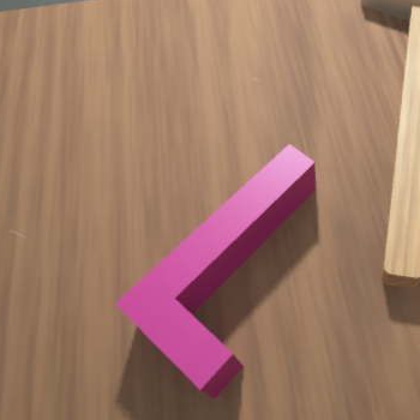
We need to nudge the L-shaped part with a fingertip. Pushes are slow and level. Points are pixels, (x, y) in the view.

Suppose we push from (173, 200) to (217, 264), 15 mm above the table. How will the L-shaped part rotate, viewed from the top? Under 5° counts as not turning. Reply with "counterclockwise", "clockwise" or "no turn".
no turn
